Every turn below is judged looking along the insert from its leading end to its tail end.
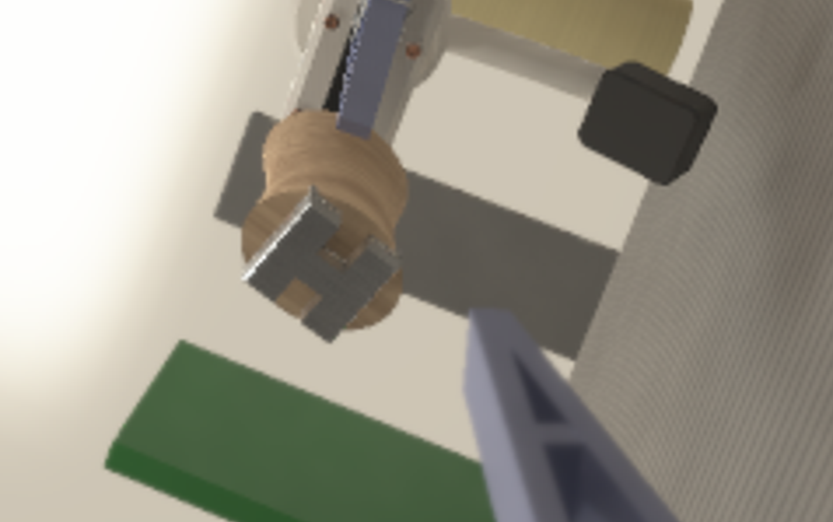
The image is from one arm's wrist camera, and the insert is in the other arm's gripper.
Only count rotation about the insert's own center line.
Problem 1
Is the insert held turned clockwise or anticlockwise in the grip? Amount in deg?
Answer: clockwise, 19°
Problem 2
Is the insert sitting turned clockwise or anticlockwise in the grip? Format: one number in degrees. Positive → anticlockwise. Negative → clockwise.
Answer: -19
